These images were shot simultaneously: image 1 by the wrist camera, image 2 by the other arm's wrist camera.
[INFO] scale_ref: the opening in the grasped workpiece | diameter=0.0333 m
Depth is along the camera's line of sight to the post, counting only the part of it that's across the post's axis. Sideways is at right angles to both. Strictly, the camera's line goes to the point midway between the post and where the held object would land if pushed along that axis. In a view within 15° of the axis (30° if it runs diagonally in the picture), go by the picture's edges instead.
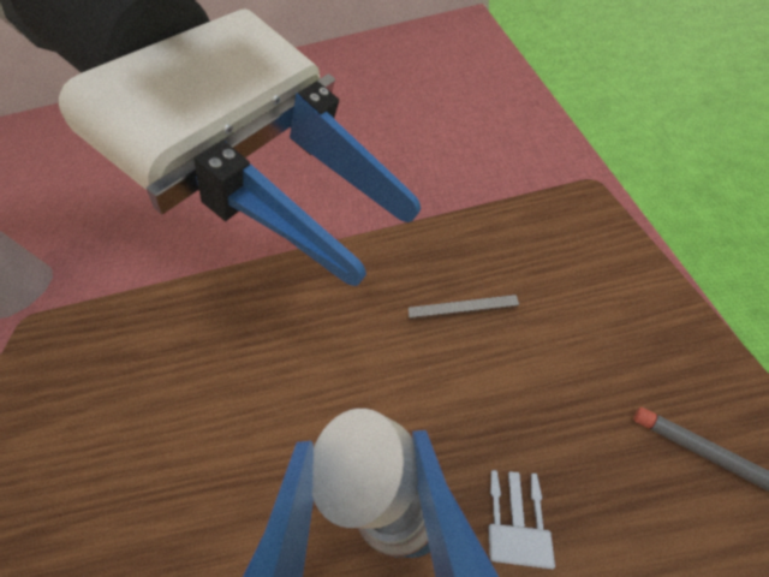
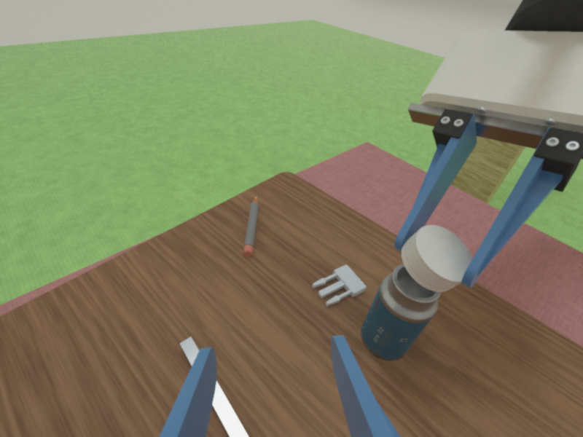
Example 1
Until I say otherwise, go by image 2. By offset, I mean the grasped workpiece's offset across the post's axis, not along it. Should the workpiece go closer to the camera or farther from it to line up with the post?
Farther

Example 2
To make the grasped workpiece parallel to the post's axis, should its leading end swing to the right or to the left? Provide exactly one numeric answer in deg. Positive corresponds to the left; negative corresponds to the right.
-16

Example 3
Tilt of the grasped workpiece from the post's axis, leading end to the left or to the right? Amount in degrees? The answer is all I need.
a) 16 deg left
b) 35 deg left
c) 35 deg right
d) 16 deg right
a

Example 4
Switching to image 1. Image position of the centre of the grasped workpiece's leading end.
(374, 469)

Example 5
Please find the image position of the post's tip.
(390, 496)

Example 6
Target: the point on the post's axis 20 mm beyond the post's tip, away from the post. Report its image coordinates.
(381, 488)

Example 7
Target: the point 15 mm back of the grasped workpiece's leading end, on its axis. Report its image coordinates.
(354, 463)

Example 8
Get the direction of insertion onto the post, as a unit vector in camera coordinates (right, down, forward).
[0.17, 0.59, 0.79]

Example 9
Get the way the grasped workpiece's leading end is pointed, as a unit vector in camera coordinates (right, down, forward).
[0.44, 0.50, 0.75]

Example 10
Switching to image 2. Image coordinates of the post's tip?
(416, 281)

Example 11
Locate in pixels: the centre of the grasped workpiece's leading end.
(428, 263)

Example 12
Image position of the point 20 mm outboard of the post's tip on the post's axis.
(427, 262)

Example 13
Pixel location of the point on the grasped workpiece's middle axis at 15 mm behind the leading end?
(444, 251)

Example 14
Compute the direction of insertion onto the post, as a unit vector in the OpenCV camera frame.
[-0.08, 0.74, 0.67]

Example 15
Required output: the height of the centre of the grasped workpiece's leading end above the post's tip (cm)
2.50 cm

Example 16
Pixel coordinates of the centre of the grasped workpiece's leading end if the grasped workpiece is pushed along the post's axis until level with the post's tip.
(414, 287)

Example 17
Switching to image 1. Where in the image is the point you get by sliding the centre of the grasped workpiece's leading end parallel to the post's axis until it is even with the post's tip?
(385, 480)
